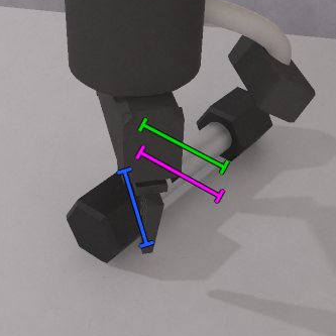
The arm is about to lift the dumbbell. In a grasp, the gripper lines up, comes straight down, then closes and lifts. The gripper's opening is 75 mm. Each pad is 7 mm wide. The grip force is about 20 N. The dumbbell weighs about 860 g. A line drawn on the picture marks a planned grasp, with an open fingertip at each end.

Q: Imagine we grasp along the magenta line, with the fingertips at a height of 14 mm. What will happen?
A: It's held firmly, and lifts cleanly.
